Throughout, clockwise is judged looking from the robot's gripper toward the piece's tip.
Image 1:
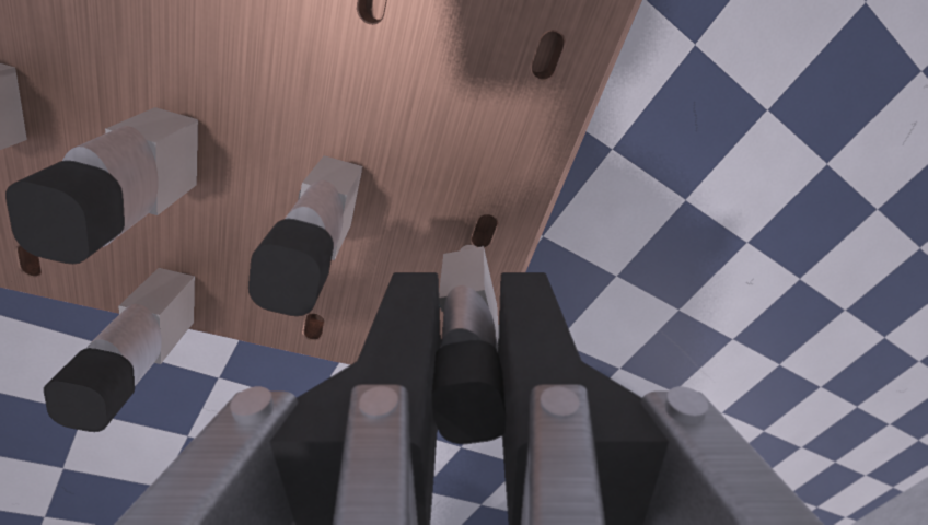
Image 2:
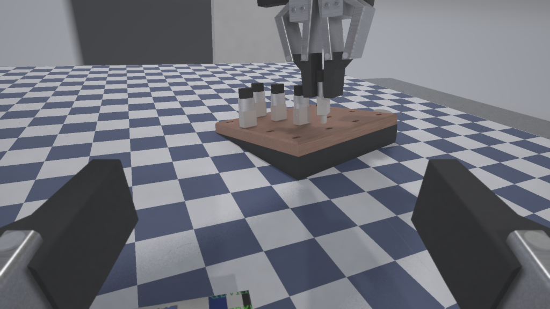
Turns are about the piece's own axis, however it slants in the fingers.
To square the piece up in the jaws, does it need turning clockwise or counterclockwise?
Clockwise
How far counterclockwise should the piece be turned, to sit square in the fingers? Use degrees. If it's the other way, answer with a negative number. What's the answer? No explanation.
-12
